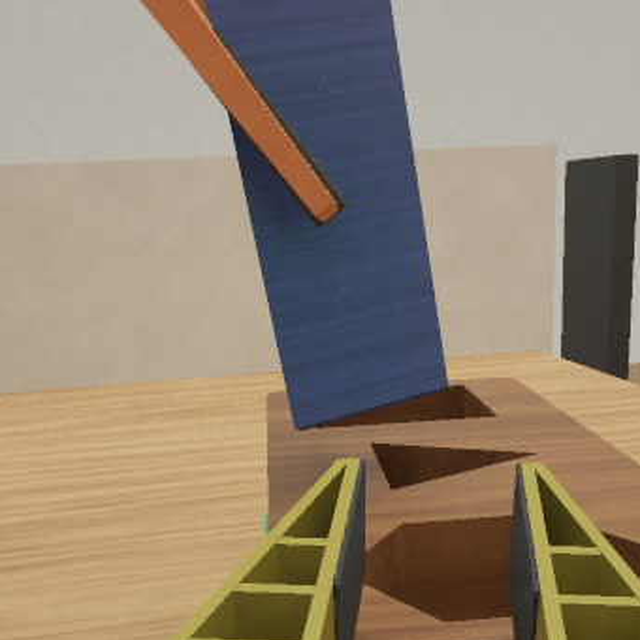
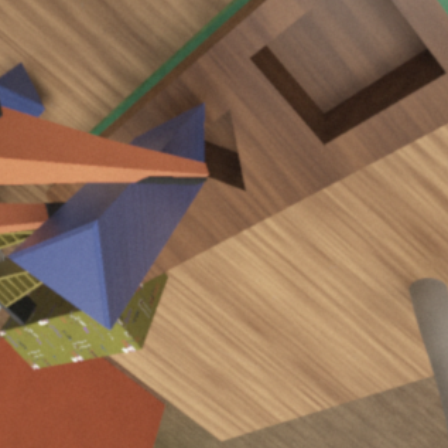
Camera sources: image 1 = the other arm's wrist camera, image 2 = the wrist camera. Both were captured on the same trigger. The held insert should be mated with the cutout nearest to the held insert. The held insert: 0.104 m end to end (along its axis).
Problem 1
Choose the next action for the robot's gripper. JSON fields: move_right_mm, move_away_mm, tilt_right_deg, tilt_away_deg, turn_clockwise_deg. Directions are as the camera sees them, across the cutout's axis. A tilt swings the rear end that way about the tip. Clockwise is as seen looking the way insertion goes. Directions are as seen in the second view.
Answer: {"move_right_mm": 16.1, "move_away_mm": 9.6, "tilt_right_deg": 7, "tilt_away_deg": 4, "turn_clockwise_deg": -10}
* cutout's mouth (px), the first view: (433, 460)
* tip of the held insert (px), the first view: (354, 406)
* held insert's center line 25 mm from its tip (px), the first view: (334, 300)
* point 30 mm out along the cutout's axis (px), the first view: (430, 336)
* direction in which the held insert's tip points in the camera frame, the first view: [0.18, 0.92, 0.36]
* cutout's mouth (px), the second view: (211, 154)
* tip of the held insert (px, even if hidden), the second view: (181, 140)
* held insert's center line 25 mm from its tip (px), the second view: (162, 162)
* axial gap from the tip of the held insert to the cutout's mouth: 15 mm
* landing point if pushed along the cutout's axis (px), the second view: (188, 126)
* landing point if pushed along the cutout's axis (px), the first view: (357, 464)
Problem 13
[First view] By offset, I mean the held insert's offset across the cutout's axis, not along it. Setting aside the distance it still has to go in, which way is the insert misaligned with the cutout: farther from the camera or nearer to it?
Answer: Nearer
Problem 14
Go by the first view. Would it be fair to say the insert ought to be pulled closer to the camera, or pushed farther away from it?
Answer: pushed
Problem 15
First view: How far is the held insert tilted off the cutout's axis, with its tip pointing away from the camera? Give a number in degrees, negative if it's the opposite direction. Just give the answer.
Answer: 1
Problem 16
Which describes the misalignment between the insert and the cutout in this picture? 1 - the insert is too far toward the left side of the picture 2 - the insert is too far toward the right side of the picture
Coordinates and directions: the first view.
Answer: 1
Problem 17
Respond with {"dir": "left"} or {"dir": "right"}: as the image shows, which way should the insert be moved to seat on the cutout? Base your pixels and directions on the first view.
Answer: {"dir": "right"}
